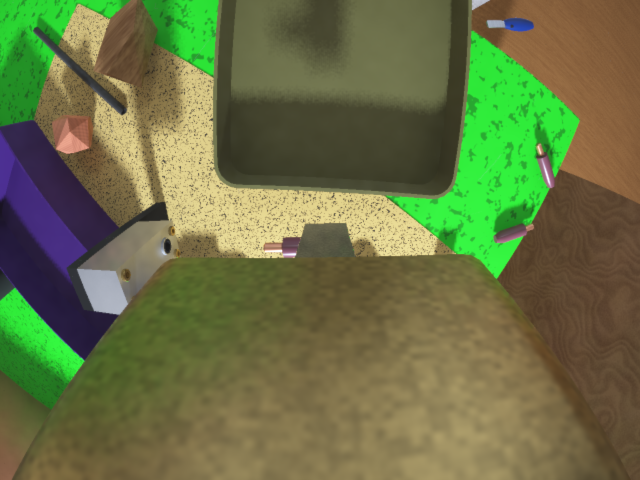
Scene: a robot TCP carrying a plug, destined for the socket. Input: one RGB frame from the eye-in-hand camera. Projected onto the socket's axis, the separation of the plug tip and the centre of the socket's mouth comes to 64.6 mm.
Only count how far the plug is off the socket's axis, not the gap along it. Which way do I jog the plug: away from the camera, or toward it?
away

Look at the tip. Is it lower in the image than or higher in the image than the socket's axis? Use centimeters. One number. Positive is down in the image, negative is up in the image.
0.14

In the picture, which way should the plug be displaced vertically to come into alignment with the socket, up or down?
Up

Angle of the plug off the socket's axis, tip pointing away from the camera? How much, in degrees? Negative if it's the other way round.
0

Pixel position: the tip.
[264, 247]

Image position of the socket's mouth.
[167, 246]

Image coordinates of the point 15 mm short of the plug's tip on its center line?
[291, 247]

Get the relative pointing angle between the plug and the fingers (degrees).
90 deg

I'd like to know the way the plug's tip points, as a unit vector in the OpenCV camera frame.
[-1.00, 0.03, 0.00]

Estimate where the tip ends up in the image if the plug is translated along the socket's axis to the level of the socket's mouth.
[163, 248]

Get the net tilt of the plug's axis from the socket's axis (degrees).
0 deg
